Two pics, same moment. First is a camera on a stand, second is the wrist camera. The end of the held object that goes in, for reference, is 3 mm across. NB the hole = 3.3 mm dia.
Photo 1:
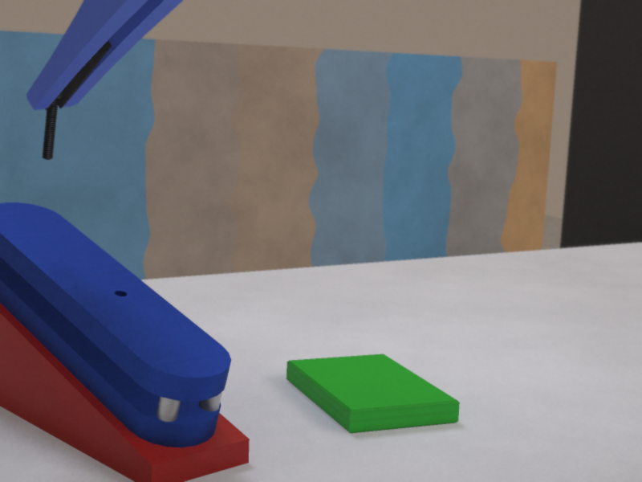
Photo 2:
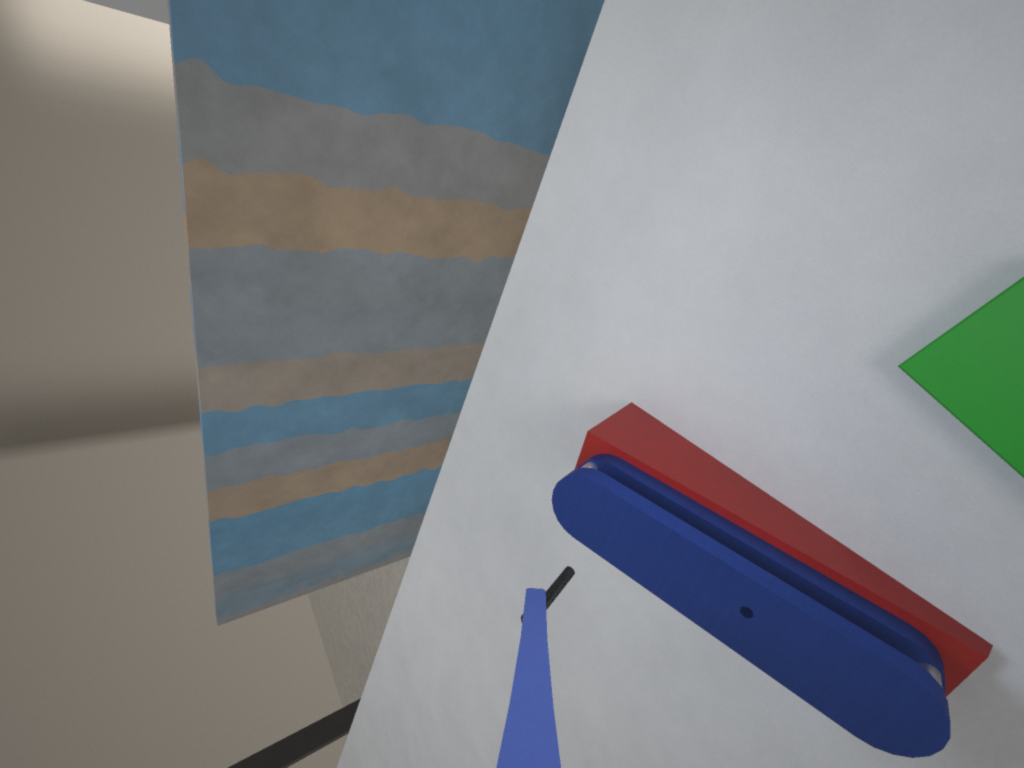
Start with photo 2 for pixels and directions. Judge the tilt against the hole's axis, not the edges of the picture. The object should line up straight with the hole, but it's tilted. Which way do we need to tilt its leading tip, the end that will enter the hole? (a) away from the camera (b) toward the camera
a
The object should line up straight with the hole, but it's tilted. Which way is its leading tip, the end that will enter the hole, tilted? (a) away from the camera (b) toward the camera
b
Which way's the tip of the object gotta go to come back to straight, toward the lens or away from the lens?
Away
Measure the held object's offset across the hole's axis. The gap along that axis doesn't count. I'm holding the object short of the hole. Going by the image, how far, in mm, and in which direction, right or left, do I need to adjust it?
40.3 mm, right
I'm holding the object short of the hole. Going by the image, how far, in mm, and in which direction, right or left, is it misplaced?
40.3 mm, left
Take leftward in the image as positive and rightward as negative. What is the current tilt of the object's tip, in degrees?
3°
